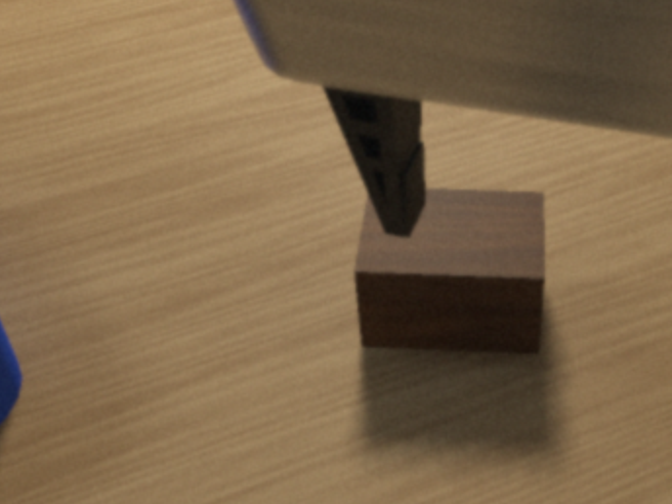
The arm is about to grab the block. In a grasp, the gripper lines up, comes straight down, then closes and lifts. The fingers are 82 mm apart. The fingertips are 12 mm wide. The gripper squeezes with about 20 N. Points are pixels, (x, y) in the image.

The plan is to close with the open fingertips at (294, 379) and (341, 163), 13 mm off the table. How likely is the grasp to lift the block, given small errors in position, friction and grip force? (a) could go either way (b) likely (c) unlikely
c
